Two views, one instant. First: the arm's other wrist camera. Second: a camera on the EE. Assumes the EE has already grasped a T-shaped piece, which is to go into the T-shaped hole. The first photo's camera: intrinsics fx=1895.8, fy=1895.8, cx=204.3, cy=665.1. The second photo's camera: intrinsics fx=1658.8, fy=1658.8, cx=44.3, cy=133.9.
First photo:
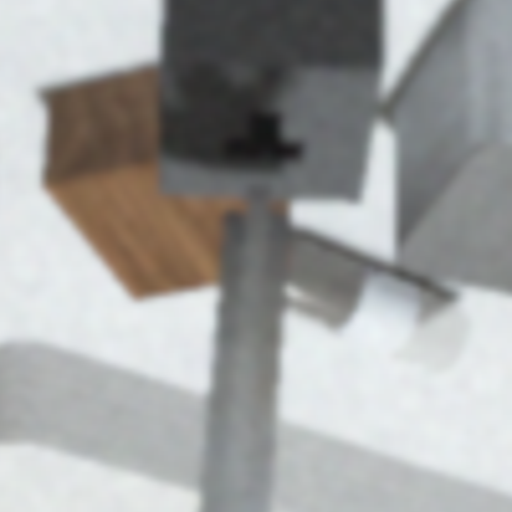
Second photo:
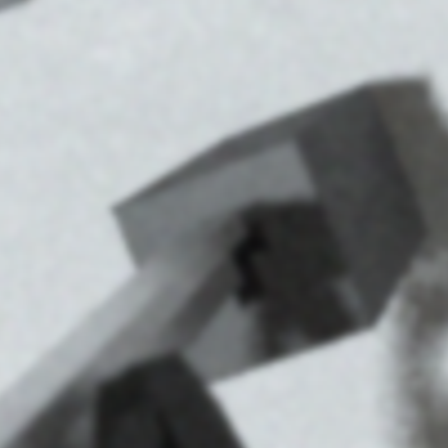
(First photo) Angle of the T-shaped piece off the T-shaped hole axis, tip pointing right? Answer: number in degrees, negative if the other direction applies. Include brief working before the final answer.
Tip at (258, 206)
30 mm back along its center line: (238, 461)
If it were straight, that would be at (250, 463)
The difference has a component of 11.8 px left
At about 10.14 px/mm, that's 11.8 / 10.14 = 1.2 mm
Its back end leans asin(1.2 / 30) = 2° that way, so its tip points right
So: +2
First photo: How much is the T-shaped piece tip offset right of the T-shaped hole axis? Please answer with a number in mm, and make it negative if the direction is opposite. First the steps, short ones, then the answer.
Tip at (258, 206), T-shaped hole at (265, 138)
Gap along the axis ≈ 6.4 mm
Pushed straight in, it lands at (260, 154)
Its miss has a component of 4.4 px left
Scale that way ≈ 9.54 px/mm
Offset = 4.4 / 9.54 = 0.5 mm
So: -0.5
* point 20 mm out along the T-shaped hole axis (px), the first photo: (260, 304)
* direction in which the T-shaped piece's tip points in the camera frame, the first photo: [0.08, -0.93, 0.37]
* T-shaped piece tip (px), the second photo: (219, 254)
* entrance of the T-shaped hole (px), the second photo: (239, 267)
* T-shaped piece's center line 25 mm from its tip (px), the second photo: (169, 308)
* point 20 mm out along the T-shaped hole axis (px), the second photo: (196, 310)
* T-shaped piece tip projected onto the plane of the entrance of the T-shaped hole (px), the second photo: (232, 243)
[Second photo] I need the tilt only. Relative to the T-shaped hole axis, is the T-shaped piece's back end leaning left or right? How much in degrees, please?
right, 2°
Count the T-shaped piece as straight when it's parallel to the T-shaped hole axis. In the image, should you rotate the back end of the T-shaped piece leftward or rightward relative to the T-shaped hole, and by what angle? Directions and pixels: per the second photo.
Leftward, 2°
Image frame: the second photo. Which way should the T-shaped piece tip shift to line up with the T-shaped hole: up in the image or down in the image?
down
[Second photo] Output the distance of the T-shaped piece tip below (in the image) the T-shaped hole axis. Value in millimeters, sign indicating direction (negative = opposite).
-2.7
